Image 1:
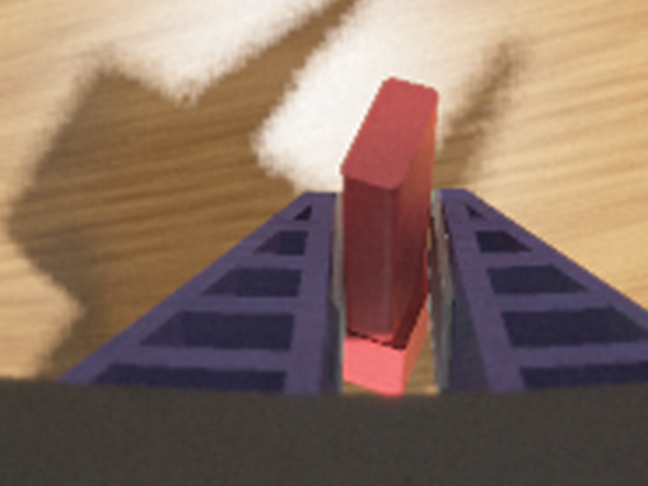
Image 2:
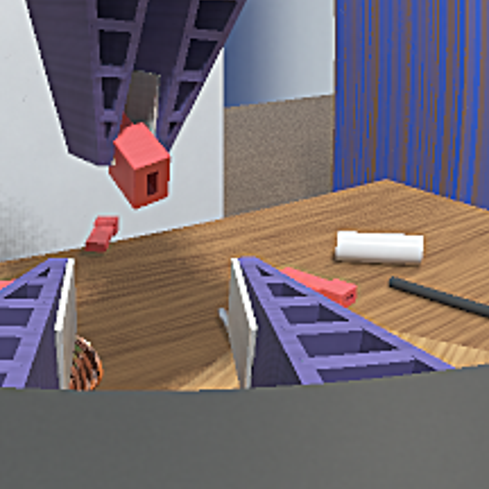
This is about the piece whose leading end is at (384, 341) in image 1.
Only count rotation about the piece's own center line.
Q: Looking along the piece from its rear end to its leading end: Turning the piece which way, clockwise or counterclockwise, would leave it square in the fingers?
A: Counterclockwise
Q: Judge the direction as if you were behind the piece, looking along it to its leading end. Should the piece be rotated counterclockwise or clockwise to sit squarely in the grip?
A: Counterclockwise
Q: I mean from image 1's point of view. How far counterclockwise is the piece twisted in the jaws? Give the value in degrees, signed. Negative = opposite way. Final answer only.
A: -21
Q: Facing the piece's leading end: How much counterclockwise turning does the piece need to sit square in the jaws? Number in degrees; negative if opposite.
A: -21
